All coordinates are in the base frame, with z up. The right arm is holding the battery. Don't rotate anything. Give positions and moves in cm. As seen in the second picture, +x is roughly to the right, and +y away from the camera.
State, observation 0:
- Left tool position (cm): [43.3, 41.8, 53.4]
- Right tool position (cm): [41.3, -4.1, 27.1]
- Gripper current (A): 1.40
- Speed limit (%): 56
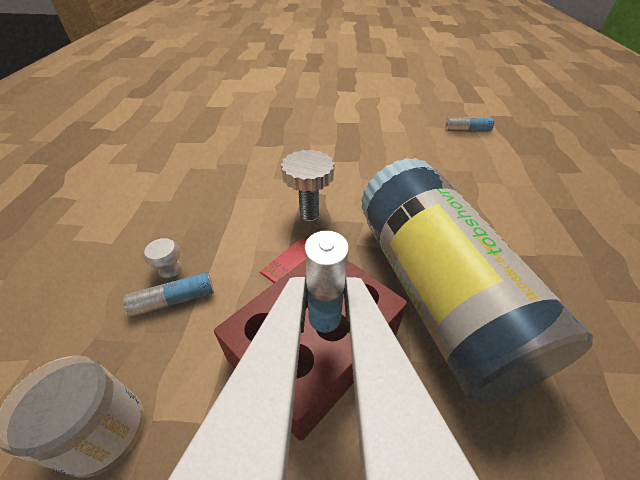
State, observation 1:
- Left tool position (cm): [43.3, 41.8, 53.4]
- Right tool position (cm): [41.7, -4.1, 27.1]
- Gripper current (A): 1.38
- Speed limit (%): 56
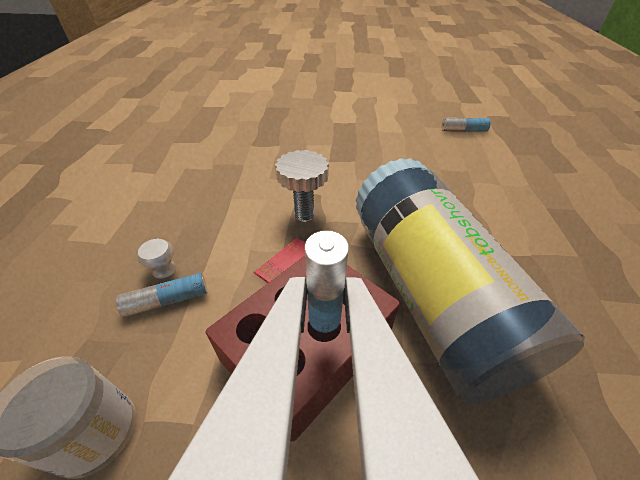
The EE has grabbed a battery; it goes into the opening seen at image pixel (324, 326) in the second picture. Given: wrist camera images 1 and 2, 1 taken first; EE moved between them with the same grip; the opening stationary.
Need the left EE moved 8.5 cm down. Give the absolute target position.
[43.3, 41.8, 44.9]
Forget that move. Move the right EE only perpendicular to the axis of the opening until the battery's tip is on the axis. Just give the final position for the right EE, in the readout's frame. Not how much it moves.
[41.7, -3.3, 27.1]
